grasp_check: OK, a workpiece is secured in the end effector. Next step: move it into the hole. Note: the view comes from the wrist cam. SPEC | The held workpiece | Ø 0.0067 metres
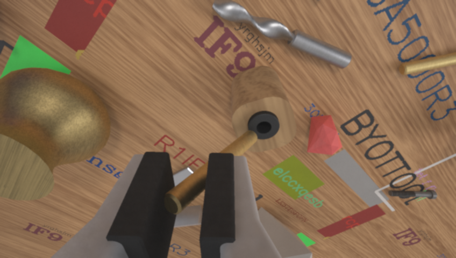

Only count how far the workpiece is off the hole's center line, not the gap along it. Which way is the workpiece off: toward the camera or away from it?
Away from the camera, 2.9 mm.

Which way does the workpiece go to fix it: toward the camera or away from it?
Toward the camera, 2.9 mm.

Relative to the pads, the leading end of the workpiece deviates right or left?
Right

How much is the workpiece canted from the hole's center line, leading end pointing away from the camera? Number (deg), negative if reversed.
20

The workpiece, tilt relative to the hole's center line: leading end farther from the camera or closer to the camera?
Farther

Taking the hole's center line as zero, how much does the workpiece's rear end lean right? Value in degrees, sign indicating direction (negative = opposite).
-25

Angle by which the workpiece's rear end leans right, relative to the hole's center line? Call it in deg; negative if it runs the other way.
-25

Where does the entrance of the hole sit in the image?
(263, 127)

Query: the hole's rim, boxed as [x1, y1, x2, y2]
[256, 121, 271, 133]

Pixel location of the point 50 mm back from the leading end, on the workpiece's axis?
(185, 192)

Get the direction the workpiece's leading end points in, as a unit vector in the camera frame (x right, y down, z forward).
[0.48, -0.31, 0.82]

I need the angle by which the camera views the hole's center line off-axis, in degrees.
36 degrees

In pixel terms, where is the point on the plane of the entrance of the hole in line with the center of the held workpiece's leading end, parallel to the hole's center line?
(251, 134)
